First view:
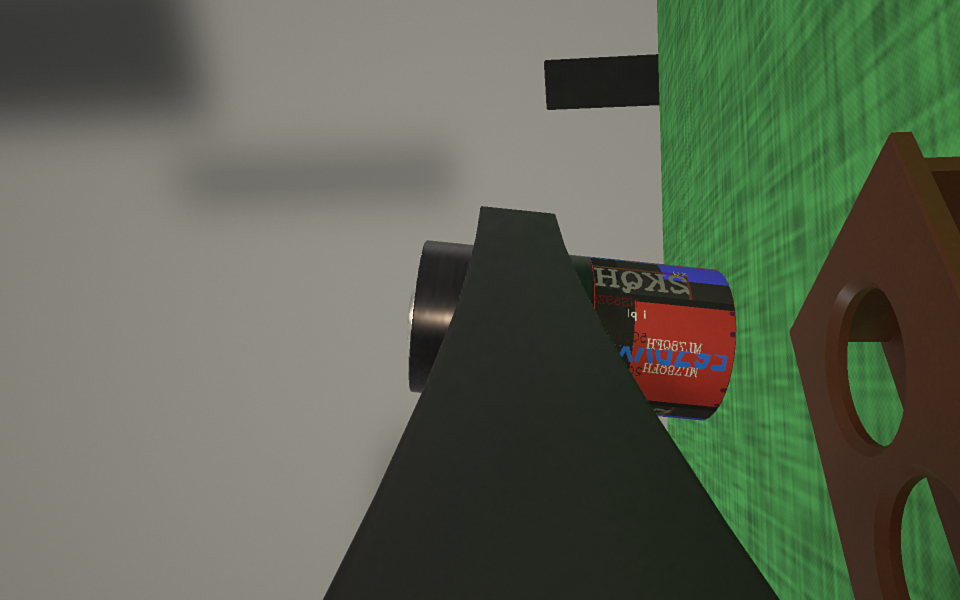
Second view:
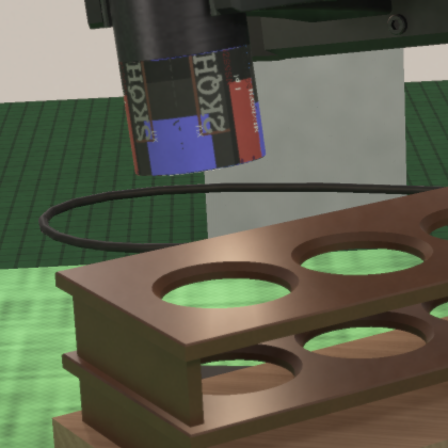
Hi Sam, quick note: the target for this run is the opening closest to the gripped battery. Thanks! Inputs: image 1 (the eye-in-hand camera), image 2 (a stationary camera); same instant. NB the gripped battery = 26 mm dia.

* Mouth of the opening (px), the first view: (860, 366)
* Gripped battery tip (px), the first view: (706, 344)
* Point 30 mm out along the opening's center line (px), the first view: (675, 365)
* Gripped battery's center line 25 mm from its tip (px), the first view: (562, 330)
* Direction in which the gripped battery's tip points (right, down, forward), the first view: [0.99, 0.10, 0.01]
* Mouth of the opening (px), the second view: (225, 283)
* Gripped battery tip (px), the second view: (200, 165)
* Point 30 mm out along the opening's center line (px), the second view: (217, 138)
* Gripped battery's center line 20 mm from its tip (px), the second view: (185, 64)
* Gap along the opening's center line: 24.8 mm
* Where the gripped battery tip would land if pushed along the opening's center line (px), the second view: (207, 284)
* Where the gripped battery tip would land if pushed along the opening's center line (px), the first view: (859, 344)
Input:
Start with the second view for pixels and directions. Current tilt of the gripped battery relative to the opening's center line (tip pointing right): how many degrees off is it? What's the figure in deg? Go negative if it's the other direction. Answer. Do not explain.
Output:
5
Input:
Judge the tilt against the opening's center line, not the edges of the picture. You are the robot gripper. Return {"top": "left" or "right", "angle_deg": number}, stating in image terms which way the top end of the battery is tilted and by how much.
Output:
{"top": "left", "angle_deg": 5}
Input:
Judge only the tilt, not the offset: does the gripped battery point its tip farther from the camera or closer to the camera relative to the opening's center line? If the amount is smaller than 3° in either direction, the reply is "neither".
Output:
Closer
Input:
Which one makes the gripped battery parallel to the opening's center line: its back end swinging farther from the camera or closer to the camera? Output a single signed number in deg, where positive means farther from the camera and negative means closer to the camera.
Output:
-9
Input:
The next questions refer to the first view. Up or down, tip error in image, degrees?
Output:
Down 5°
